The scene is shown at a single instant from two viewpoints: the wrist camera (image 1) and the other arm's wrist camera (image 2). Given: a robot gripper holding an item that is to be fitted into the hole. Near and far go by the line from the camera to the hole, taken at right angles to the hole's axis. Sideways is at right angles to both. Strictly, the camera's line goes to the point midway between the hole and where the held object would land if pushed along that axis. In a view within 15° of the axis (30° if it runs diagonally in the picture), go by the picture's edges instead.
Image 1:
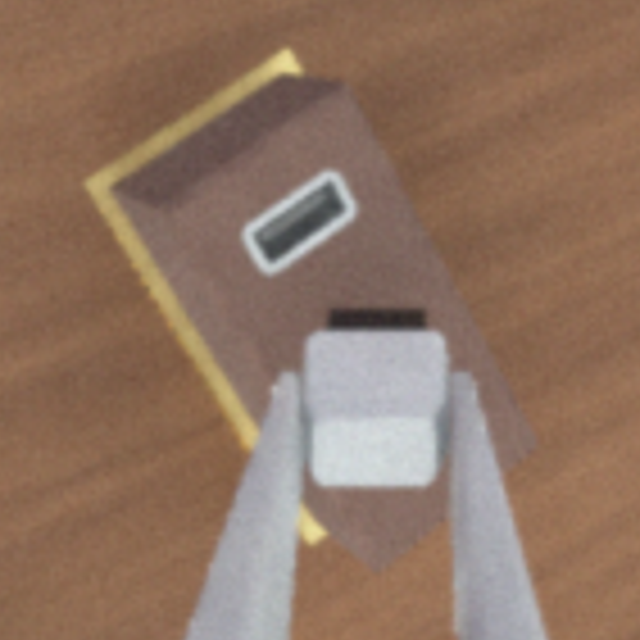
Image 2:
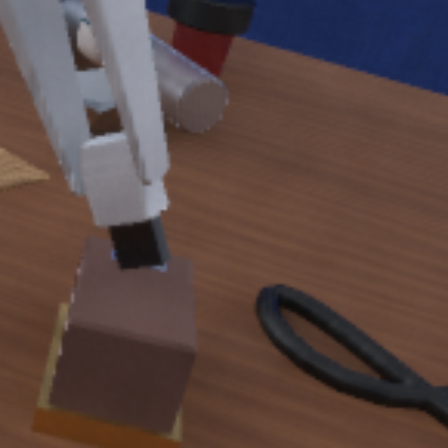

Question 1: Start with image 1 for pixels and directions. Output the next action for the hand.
Swing the item's rear end 23° up in the image and 19° away from the camera, pivoting on its leading end. Turn it 26° counterclockwise, as seen from its rear end. Shift the item 8 mm up in the image and 13 mm towards the camera. Then slide it straight in.
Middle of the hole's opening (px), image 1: [300, 222]
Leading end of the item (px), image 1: [377, 323]
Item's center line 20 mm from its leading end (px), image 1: [375, 401]
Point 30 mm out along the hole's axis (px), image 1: [413, 264]
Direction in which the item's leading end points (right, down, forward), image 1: [0.02, -0.40, 0.92]
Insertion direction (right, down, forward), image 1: [-0.44, -0.17, 0.88]
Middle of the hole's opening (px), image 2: [138, 260]
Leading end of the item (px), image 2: [145, 264]
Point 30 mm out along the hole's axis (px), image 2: [170, 144]
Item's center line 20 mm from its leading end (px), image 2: [123, 184]
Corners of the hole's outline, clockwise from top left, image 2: [115, 251], [163, 262], [162, 269], [114, 258]
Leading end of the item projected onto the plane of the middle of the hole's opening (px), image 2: [140, 282]
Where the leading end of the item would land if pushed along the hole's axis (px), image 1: [361, 316]
